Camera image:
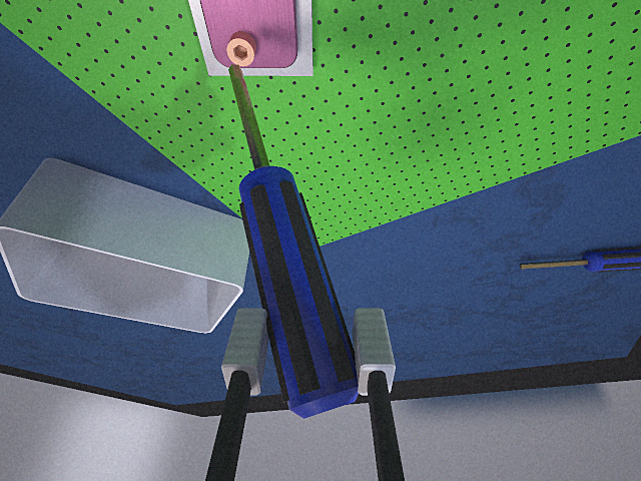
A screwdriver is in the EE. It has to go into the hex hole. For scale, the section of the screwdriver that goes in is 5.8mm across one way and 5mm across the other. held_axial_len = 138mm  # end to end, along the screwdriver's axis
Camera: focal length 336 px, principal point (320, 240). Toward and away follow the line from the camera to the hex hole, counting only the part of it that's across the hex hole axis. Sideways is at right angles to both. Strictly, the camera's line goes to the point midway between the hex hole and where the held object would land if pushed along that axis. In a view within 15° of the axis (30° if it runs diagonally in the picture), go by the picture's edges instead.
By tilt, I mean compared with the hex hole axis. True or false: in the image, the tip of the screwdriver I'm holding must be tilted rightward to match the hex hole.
True
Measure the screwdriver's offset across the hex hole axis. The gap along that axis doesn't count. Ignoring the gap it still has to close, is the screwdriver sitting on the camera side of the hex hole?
Yes
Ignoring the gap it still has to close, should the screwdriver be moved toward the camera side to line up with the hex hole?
No
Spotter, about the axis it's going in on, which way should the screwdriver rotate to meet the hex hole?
Clockwise
